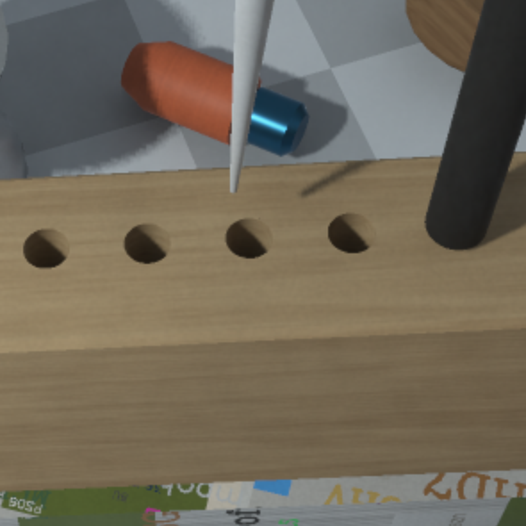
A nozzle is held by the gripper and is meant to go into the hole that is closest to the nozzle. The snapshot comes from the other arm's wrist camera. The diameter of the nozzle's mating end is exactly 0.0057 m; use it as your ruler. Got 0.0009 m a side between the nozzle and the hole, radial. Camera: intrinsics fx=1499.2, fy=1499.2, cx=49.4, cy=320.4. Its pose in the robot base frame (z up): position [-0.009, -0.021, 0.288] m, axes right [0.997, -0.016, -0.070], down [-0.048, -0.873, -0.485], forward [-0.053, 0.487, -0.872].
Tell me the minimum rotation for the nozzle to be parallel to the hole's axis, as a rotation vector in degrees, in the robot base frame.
[4, -2, 0]

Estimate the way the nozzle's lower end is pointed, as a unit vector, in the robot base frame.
[-0.04, -0.06, -1.00]

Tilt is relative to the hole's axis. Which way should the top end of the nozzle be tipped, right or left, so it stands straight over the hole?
It should be tipped left.

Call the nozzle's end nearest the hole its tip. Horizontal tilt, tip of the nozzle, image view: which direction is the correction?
Right

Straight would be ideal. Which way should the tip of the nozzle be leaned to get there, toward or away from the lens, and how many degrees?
Away from the lens, 4°

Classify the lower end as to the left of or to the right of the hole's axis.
left

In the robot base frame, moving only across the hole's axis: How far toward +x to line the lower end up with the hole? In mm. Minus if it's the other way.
2.8

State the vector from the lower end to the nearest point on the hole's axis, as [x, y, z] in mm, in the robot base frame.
[2.8, -1.5, 0.0]

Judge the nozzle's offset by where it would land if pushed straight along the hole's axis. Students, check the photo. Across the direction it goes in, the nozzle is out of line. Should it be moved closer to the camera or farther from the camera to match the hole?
Closer

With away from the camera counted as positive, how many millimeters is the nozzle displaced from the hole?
1.1 mm
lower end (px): (233, 190)
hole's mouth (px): (249, 238)
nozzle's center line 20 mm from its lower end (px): (243, 103)
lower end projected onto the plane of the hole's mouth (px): (230, 231)
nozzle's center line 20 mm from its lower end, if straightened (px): (238, 110)
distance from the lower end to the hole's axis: 3.2 mm
